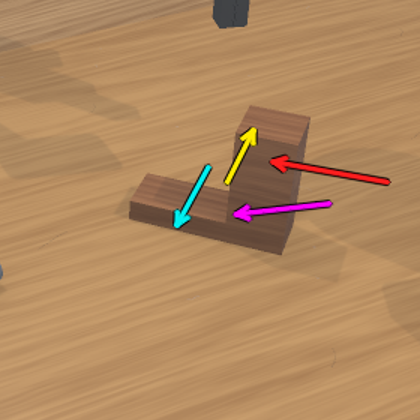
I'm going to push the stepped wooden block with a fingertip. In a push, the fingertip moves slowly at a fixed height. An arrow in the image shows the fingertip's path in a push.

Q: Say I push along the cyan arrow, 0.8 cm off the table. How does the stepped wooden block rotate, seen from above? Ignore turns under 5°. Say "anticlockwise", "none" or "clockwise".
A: anticlockwise
